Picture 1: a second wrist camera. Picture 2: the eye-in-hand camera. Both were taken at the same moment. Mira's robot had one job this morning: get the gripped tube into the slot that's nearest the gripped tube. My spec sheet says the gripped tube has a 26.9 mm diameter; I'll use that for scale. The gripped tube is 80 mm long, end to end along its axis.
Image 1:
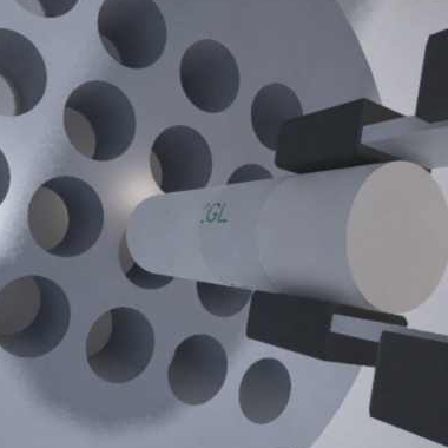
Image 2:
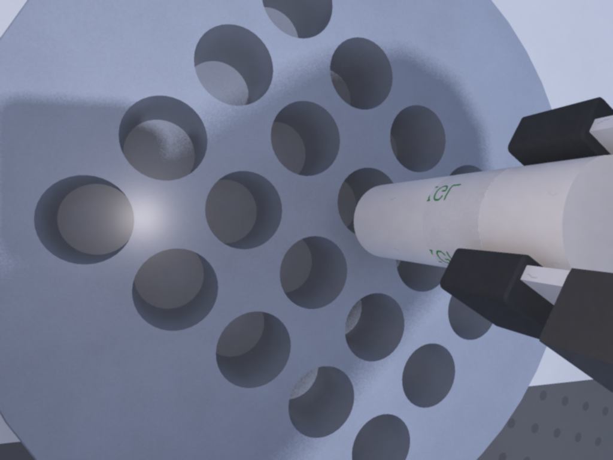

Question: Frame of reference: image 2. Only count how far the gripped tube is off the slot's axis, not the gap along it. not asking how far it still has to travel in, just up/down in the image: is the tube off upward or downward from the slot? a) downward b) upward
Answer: a

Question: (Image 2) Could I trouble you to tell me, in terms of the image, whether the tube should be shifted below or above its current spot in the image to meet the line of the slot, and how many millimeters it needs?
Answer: Above, 7.2 mm

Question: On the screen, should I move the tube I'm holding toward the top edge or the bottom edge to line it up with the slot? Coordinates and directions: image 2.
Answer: top
